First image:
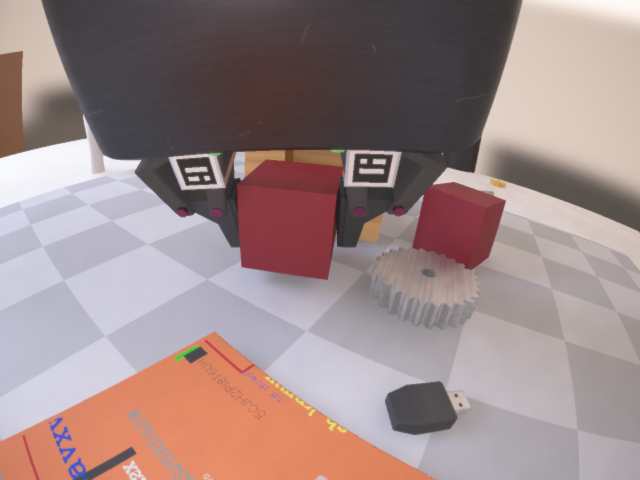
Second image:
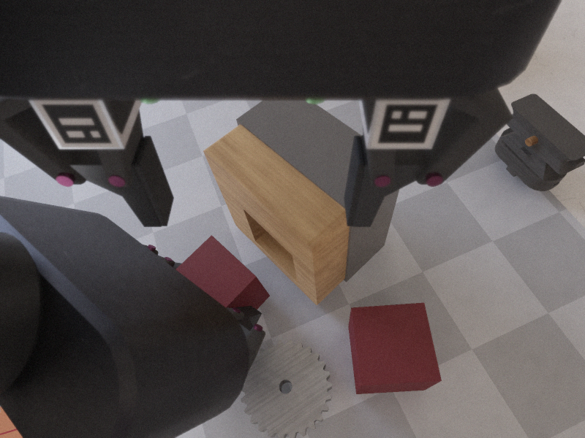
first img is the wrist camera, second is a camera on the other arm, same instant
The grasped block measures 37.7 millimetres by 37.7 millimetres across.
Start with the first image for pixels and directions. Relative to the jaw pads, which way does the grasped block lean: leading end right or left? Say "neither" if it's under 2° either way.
right
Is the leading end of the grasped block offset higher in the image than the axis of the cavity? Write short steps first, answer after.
Leading end at [301, 198], cavity at [319, 183]
Gap along the axis ≈ 20.0 mm
Pushed straight in, it lands at [309, 188]
Its miss has a component of 5.8 px down in the image
Scale that way ≈ 1.73 px/mm
Offset = 5.8 / 1.73 = 3.4 mm
So: no
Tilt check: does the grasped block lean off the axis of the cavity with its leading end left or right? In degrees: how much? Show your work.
Leading end at [301, 198]
30 mm back along its center line: [288, 224]
If it were straight, that would be at [285, 219]
The difference has a component of 3.2 px right
At about 2.33 px/mm, that's 3.2 / 2.33 = 1.4 mm
Its rear end leans asin(1.4 / 30) = 3° that way, so its leading end points left
So: left, 3°
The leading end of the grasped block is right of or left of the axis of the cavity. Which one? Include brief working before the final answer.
Leading end at [301, 198], cavity at [319, 183]
Gap along the axis ≈ 20.0 mm
Pushed straight in, it lands at [309, 188]
Its miss has a component of 9.3 px left
Scale that way ≈ 1.76 px/mm
Offset = 9.3 / 1.76 = 5.3 mm
So: left
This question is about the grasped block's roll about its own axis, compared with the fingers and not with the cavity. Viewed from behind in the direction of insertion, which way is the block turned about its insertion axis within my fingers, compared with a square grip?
Clockwise
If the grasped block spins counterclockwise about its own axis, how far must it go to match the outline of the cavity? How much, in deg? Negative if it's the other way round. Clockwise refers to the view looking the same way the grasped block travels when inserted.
0
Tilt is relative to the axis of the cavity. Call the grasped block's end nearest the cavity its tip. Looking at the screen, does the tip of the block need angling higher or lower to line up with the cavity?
Lower
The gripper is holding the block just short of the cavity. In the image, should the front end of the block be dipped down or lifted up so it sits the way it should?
down
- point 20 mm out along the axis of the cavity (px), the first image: [312, 192]
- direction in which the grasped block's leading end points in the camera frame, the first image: [0.13, -0.48, 0.87]
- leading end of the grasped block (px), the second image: [242, 266]
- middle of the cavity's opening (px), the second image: [271, 247]
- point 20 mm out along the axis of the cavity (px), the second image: [246, 269]
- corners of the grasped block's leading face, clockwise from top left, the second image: [211, 235], [256, 276], [270, 295], [230, 258]
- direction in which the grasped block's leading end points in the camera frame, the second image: [0.68, -0.69, 0.24]
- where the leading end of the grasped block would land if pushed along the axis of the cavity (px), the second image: [267, 244]
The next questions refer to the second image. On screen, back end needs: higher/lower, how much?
Higher, 5°
